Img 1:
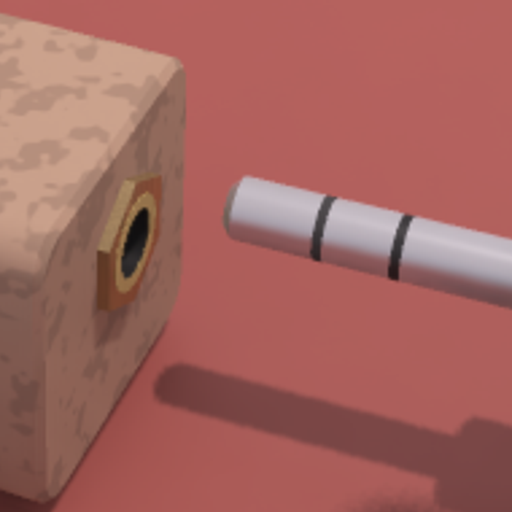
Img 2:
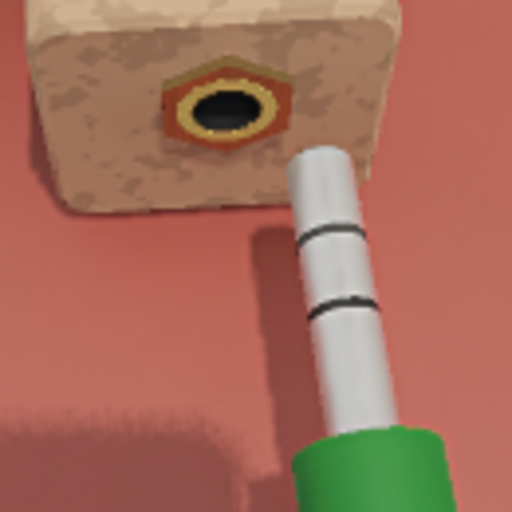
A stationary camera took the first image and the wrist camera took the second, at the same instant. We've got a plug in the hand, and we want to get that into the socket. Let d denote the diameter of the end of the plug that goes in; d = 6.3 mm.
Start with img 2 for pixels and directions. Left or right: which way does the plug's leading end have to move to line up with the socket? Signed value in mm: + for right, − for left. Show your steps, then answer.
Tip at [317, 158], socket at [227, 111]
Gap along the axis ≈ 6.4 mm
Pushed straight in, it lands at [311, 103]
Its miss has a component of 84.5 px right
Scale that way ≈ 10.23 px/mm
Offset = 84.5 / 10.23 = 8.3 mm
Final answer: -8.3
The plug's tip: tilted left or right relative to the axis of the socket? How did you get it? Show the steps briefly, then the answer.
Tip at [317, 158]
30 mm back along its center line: [367, 453]
If it were straight, that would be at [350, 454]
The difference has a component of 17.2 px right
At about 11.82 px/mm, that's 17.2 / 11.82 = 1.5 mm
Its tail end leans asin(1.5 / 30) = 3° that way, so its tip points left
Final answer: Left
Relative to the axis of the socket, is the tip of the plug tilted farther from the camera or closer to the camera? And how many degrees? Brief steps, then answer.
If it were straight, the plug would be seen about 57° from end-on
It's seen about 58° from end-on
Its tail end leans 58 - 57 = 1° farther from the camera, so its tip points closer to the camera
Final answer: 1 deg closer
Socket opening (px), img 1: [135, 242]
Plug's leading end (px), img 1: [230, 205]
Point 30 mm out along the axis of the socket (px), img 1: [442, 331]
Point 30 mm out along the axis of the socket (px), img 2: [248, 392]
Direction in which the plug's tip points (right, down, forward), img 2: [-0.09, -0.91, 0.41]
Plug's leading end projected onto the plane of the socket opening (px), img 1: [168, 188]
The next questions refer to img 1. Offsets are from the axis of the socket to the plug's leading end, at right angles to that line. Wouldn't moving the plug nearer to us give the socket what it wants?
Yes
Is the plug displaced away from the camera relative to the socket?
Yes
